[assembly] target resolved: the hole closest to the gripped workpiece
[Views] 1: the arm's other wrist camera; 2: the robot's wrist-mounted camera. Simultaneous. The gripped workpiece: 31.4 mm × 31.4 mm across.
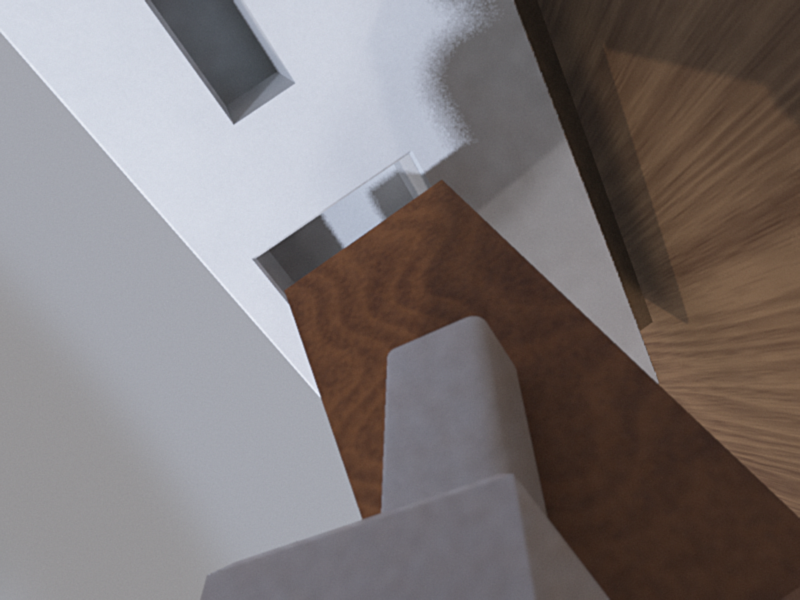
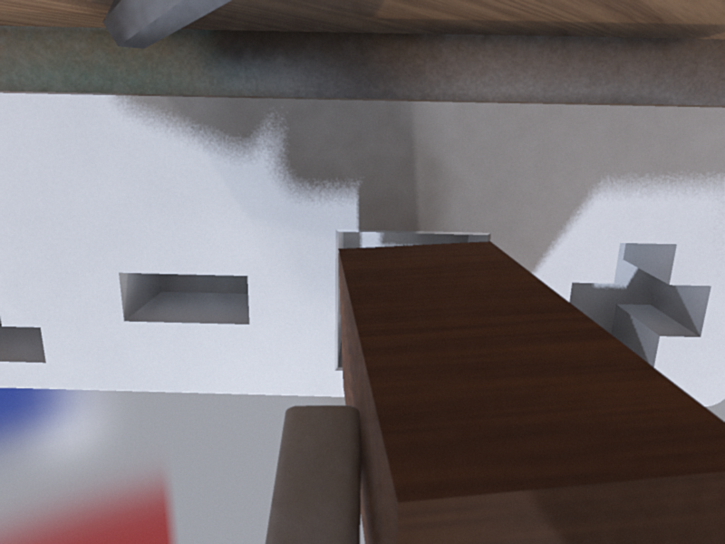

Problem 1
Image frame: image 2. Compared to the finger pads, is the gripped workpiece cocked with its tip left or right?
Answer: Left
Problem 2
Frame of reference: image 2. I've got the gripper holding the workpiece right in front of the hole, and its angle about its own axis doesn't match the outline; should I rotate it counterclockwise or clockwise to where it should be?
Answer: Rotate it 2.4° clockwise.
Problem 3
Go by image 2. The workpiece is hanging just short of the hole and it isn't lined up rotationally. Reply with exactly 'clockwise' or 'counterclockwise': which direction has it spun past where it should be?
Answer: counterclockwise
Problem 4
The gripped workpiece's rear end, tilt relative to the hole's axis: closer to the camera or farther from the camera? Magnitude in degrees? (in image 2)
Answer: Farther, 4.3°
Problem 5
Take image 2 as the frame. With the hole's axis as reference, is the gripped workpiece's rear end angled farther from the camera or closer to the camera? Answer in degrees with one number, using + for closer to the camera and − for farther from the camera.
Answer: -4.3
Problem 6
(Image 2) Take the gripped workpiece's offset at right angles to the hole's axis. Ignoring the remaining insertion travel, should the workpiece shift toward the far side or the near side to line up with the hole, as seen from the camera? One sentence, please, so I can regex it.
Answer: It should shift toward the far side.
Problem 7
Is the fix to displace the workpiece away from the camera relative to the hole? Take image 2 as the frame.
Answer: Yes
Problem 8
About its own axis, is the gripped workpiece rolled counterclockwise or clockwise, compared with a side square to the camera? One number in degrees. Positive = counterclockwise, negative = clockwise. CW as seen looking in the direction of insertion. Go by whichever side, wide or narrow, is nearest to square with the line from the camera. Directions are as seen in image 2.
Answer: -25.4
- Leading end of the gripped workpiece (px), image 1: (406, 296)
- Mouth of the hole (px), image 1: (379, 275)
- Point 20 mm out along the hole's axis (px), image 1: (413, 320)
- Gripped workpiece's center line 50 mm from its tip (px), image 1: (558, 529)
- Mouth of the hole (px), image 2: (409, 304)
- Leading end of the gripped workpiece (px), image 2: (414, 316)
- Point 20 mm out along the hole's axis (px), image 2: (416, 337)
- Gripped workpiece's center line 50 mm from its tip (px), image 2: (496, 476)
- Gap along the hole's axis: 12.3 mm
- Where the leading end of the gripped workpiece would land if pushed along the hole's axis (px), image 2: (410, 297)
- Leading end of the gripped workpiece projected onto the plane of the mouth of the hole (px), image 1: (386, 270)
